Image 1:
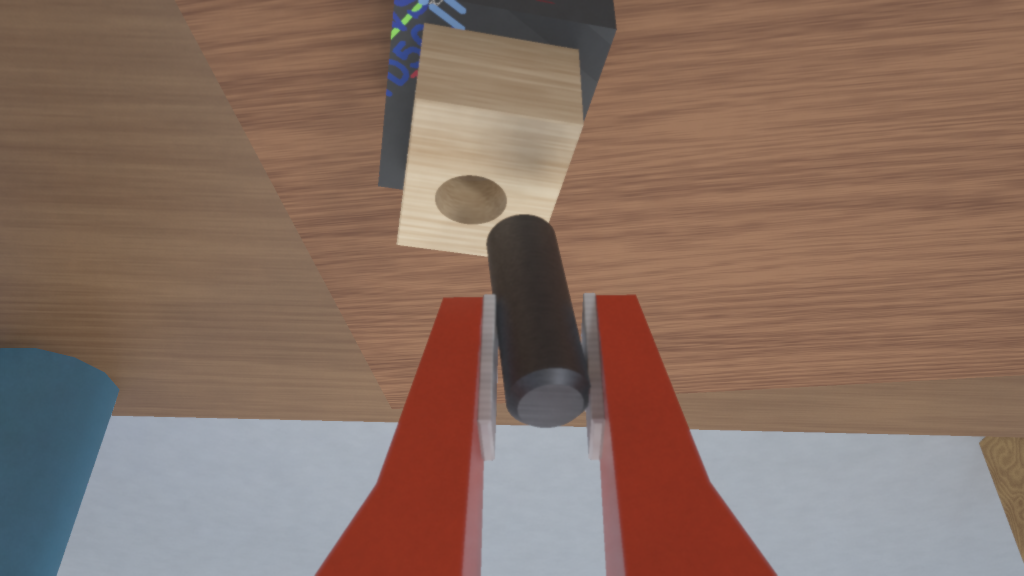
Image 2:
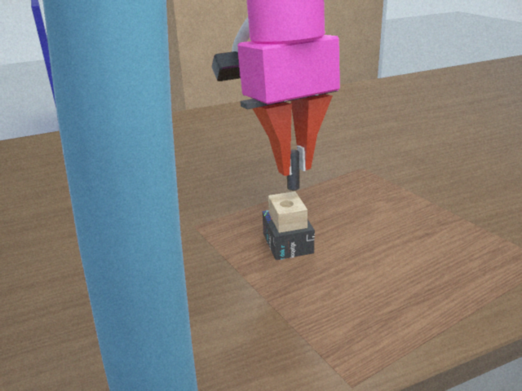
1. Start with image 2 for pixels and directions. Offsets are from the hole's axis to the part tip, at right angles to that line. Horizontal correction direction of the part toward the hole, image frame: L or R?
L
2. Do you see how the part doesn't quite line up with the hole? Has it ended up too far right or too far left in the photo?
It's ended up too far right.
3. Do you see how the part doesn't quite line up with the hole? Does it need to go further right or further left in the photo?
It needs to go further left.
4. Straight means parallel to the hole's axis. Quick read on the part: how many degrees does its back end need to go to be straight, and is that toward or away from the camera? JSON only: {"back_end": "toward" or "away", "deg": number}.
{"back_end": "toward", "deg": 14}
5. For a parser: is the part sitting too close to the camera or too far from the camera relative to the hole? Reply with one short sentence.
It is too far from the camera.
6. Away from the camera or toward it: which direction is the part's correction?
Toward the camera.
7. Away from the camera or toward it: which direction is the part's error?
Away from the camera.
